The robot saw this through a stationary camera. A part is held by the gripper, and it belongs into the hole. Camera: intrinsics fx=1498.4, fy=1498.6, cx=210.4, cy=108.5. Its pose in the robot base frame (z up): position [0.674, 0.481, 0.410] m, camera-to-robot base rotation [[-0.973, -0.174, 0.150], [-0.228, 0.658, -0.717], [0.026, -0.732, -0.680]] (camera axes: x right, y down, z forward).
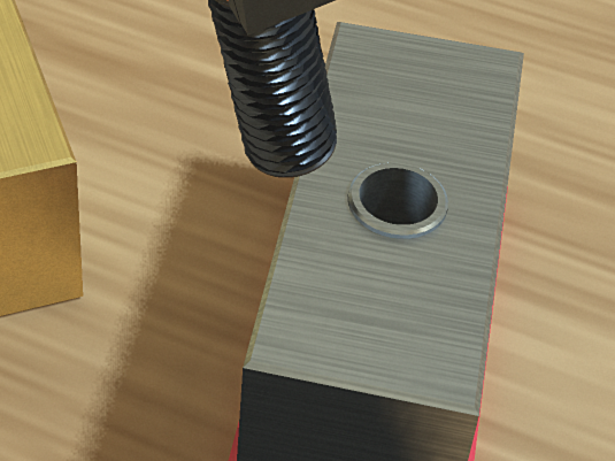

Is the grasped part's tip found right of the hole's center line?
No

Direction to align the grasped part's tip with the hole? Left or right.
Right

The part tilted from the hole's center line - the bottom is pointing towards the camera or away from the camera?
Away

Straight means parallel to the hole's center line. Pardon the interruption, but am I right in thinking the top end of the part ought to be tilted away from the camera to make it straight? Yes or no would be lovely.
Yes

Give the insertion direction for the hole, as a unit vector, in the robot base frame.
[0.00, 0.00, -1.00]

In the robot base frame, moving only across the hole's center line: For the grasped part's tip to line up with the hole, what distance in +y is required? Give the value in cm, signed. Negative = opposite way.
-3.0

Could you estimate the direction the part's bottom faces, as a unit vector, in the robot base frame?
[-0.18, -0.11, -0.98]

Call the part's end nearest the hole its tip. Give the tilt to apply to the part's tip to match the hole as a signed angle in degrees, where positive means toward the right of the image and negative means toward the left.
-11°

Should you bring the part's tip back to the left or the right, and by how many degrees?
The left, 11°

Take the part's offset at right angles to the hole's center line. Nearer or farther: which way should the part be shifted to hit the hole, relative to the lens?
Farther

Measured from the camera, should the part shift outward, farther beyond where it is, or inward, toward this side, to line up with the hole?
Outward

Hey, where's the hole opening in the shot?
(398,195)

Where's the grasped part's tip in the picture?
(291,144)

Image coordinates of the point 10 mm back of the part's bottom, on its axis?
(277,78)

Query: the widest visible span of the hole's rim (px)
79

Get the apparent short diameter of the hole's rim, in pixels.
56

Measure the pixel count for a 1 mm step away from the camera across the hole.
5.4

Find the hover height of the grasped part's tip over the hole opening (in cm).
3.5

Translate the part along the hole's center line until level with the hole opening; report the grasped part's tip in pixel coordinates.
(273,351)
